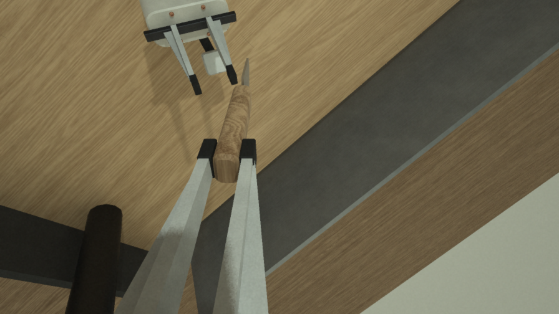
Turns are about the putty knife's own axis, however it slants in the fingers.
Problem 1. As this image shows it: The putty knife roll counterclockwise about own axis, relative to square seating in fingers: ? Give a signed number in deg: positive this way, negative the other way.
-3
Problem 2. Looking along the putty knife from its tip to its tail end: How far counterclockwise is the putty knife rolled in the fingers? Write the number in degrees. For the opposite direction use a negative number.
3
